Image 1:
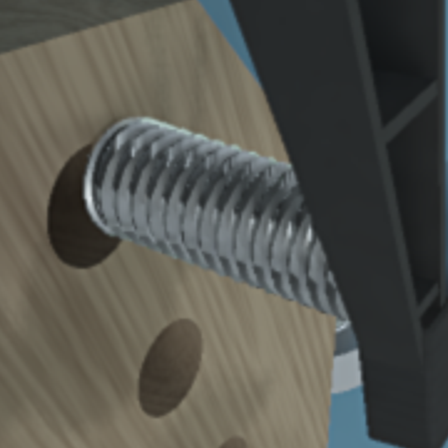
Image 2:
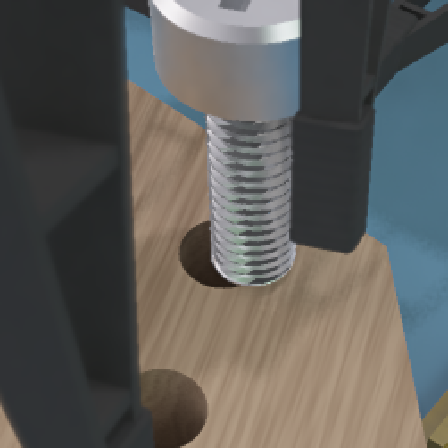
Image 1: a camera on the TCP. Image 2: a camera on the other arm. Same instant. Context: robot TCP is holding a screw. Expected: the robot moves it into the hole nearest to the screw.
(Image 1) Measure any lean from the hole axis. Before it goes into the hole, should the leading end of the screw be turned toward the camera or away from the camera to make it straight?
toward

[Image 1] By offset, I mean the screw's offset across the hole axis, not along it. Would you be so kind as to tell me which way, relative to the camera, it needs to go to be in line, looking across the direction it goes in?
Toward the camera

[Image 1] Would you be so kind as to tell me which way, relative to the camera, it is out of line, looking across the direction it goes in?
Away from the camera

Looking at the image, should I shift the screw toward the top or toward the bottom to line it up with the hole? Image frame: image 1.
Shift it toward the bottom of the image.

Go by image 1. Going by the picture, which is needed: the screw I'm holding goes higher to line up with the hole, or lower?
lower

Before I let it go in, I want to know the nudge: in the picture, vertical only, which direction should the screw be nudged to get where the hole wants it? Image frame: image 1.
Down
